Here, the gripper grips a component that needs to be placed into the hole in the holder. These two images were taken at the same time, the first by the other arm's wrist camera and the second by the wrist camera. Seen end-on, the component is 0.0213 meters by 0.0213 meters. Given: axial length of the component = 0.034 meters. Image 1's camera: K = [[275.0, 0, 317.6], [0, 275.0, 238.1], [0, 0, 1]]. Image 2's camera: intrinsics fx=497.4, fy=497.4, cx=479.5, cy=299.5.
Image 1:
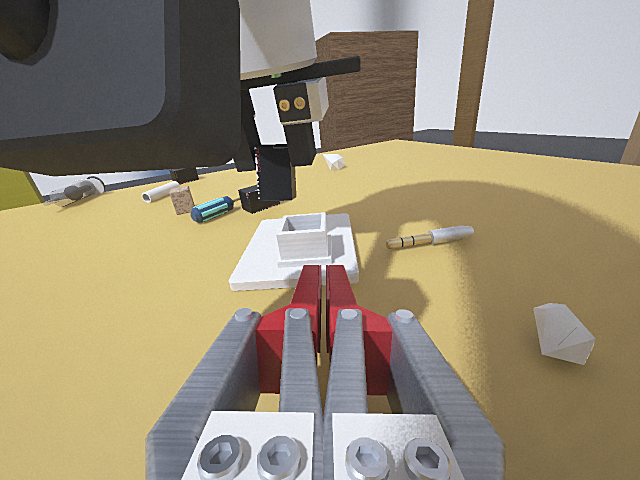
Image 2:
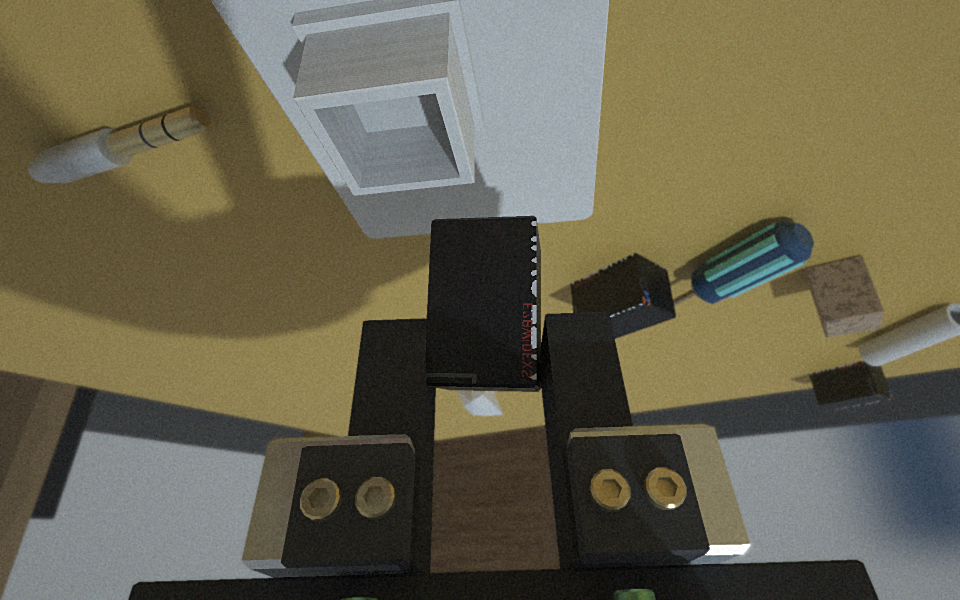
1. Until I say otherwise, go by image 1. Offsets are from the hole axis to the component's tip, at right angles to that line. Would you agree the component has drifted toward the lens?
No
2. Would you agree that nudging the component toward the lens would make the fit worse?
No
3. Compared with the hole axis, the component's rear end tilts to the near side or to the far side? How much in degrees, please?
12° to the far side
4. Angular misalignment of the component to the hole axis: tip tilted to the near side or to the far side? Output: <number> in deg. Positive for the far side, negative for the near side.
-12
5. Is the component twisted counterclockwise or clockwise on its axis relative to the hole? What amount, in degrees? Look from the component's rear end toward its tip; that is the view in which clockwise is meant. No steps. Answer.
0°
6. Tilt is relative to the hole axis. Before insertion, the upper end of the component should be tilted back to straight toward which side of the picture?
Left
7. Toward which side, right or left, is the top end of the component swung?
right
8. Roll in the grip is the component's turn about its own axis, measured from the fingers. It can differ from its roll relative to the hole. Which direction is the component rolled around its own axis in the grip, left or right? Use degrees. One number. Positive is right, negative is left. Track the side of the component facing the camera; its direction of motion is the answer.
8
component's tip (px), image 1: (278, 199)
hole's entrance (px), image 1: (302, 222)
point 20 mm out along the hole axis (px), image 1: (298, 190)
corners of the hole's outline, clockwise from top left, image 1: (286, 216), (321, 214), (320, 228), (281, 231)
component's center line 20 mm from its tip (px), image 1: (276, 168)
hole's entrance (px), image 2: (393, 146)
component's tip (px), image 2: (490, 234)
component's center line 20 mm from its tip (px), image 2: (488, 323)
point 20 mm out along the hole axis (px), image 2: (385, 231)
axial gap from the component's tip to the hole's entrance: 9.4 mm
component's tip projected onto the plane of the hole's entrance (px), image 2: (489, 199)
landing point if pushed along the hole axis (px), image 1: (280, 212)
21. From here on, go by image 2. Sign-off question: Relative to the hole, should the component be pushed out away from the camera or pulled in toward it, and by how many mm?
In toward the camera, 15.5 mm
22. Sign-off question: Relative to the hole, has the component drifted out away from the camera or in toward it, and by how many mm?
Out away from the camera, 15.5 mm
